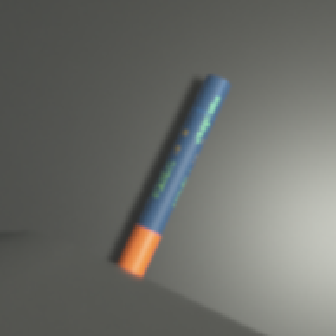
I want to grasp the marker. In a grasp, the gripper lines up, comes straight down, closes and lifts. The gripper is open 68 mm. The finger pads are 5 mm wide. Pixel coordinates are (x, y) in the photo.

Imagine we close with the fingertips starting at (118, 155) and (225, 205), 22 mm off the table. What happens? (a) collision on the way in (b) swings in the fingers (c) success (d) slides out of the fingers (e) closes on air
e
